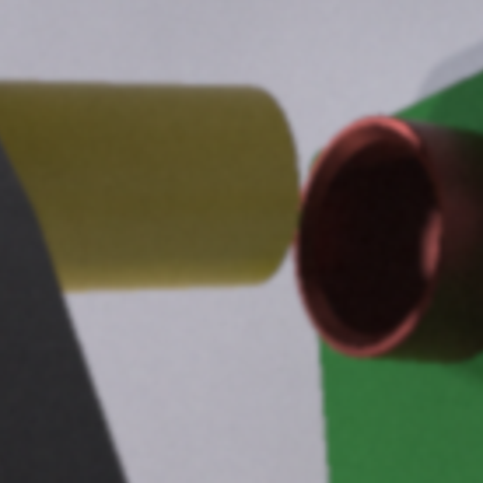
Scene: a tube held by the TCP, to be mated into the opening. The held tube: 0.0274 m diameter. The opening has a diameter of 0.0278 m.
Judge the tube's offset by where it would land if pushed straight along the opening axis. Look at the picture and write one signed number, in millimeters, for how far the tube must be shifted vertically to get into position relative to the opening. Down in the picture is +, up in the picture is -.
+5 mm
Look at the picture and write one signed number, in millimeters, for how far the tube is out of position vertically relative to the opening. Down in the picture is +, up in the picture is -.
-5 mm
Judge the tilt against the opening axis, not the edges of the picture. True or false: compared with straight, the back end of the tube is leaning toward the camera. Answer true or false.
false
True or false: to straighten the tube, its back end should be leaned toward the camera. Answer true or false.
true
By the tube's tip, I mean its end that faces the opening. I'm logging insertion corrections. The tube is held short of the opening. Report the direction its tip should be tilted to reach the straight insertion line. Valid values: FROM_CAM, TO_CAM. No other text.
FROM_CAM
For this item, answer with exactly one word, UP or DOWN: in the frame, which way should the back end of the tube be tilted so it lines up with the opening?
UP
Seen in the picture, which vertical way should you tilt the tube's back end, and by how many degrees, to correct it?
Up, 7°
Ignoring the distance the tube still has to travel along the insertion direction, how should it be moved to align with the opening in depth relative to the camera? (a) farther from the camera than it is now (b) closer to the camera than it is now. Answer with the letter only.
b
